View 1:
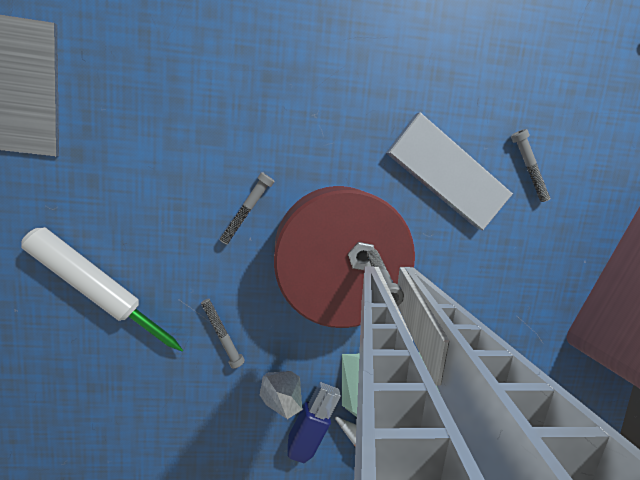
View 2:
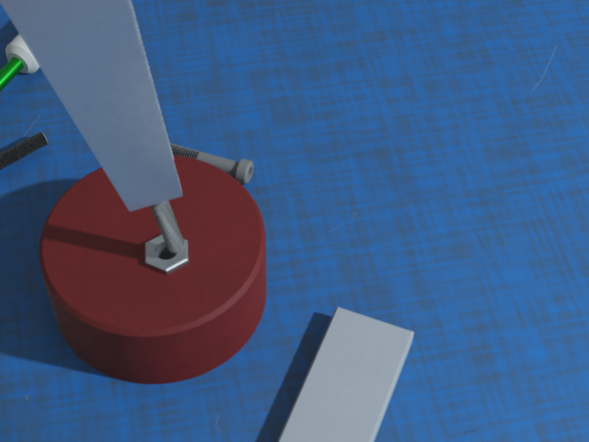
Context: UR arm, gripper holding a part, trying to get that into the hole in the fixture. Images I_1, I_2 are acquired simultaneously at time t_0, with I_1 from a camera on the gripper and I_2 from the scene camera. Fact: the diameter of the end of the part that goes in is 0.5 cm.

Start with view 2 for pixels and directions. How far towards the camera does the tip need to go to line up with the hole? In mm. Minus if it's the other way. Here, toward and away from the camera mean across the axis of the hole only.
-2.6
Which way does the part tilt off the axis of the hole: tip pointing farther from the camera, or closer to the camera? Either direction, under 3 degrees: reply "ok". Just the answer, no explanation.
ok
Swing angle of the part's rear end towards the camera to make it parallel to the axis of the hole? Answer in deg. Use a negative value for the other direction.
+2
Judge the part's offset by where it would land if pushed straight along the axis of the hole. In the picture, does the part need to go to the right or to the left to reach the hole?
It needs to go to the left.
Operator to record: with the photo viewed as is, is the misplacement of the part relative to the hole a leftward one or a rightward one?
Rightward
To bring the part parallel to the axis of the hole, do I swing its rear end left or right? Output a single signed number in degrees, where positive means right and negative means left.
+9
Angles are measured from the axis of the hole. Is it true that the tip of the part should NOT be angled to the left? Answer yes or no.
no
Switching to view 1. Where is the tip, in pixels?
(372, 254)
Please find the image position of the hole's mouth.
(363, 257)
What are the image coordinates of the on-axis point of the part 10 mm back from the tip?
(376, 263)
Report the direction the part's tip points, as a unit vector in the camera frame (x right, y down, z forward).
[-0.05, -0.35, 0.94]
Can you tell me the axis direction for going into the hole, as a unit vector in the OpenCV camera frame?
[-0.10, -0.20, 0.97]
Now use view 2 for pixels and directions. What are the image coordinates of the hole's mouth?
(166, 250)
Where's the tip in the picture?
(176, 246)
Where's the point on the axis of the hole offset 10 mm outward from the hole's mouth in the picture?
(163, 228)
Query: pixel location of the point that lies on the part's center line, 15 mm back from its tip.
(163, 212)
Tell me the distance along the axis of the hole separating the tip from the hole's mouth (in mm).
4.9 mm
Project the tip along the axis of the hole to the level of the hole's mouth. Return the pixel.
(177, 256)
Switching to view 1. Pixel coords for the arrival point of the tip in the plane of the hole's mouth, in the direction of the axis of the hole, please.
(369, 251)
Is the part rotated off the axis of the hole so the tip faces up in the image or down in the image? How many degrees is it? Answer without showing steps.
up, 9 degrees
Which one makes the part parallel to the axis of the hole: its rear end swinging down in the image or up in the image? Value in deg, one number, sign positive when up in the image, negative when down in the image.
+9
